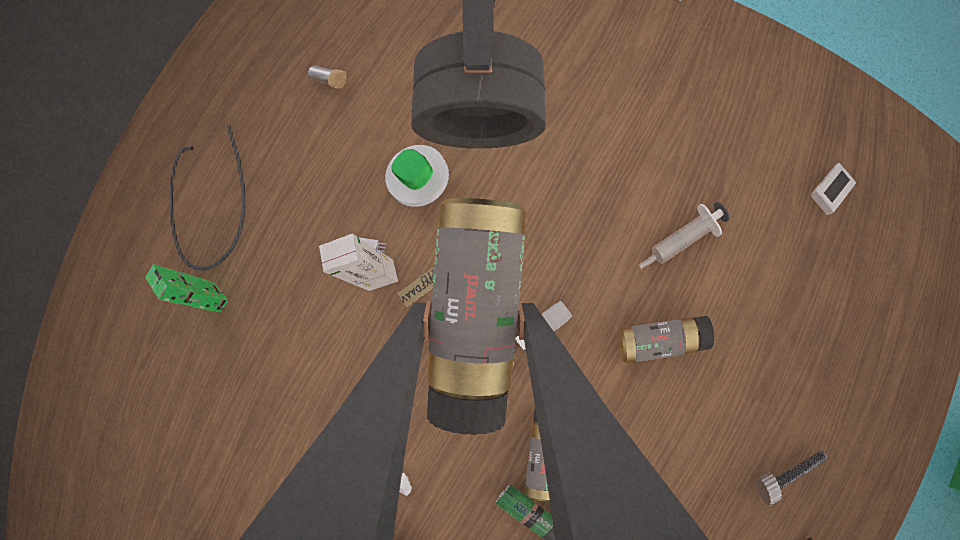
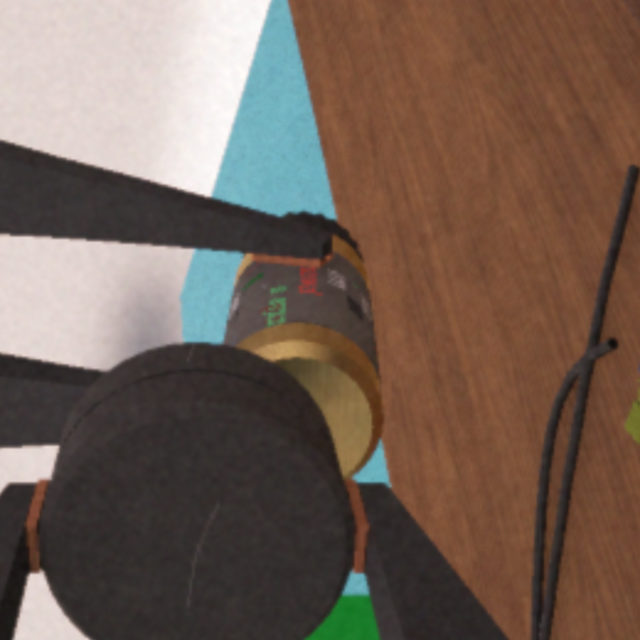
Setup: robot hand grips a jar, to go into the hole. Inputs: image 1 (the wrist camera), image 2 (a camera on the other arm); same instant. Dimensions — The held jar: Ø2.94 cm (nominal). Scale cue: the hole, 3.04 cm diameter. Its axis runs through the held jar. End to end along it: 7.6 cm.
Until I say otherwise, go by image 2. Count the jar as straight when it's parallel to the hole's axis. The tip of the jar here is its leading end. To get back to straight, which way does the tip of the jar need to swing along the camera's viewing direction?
Toward the camera
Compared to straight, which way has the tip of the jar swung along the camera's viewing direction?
Away from the camera
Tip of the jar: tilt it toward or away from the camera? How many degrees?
Toward, 4°
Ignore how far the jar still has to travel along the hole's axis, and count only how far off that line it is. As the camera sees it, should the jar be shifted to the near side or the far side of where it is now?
the near side
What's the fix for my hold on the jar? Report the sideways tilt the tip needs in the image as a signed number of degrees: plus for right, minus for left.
6°
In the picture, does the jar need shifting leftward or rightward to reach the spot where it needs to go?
It needs shifting leftward.
